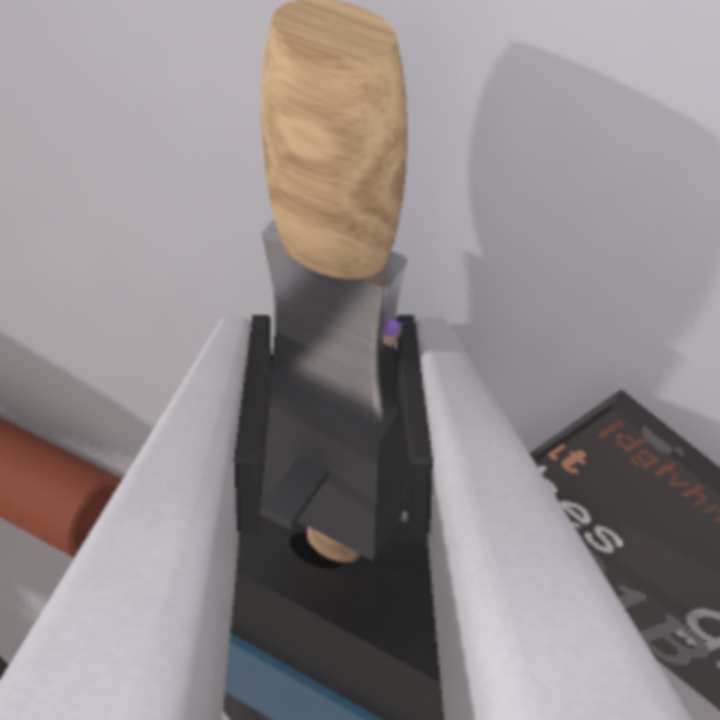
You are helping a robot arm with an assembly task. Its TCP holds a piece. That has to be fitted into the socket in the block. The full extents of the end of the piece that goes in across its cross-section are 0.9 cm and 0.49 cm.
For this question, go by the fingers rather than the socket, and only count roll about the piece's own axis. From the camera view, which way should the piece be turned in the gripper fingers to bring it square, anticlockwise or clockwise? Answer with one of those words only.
anticlockwise
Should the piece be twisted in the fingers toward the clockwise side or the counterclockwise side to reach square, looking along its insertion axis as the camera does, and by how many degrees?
the counterclockwise side, 30 degrees
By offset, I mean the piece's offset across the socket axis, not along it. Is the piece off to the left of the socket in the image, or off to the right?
It's off to the right.
